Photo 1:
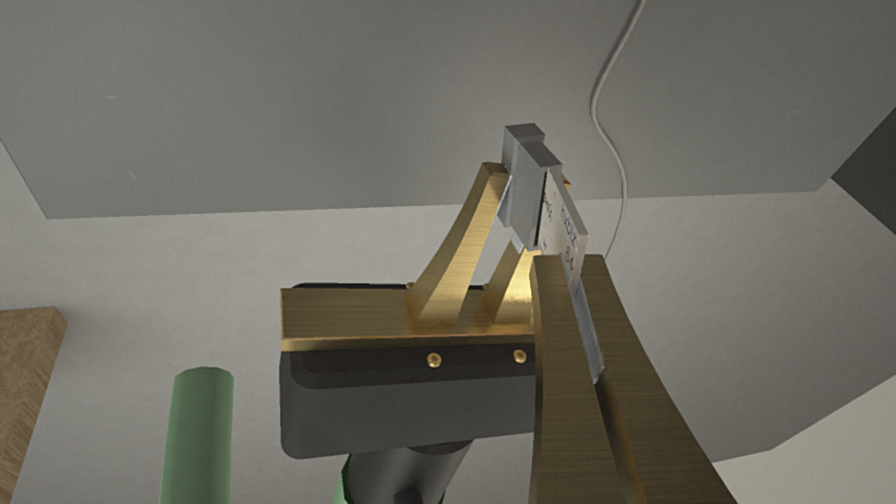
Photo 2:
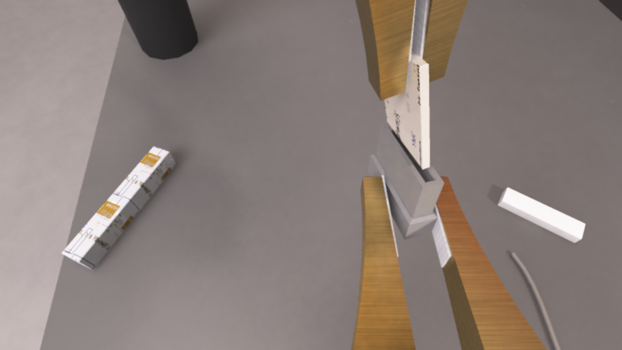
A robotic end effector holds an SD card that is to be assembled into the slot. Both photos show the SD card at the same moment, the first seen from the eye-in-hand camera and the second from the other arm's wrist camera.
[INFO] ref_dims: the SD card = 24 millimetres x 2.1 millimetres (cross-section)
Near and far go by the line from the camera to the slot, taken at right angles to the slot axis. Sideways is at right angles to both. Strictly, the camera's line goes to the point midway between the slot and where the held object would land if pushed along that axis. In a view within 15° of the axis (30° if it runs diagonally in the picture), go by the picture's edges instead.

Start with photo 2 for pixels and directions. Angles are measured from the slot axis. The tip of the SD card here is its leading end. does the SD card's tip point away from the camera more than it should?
yes

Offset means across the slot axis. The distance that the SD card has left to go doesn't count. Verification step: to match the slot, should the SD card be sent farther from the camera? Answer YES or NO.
NO

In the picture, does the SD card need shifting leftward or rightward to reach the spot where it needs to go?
It needs shifting rightward.

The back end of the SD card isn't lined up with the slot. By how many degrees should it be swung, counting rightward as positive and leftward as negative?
+13°

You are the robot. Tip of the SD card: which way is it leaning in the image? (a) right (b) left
a

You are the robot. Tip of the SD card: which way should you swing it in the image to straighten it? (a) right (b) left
b
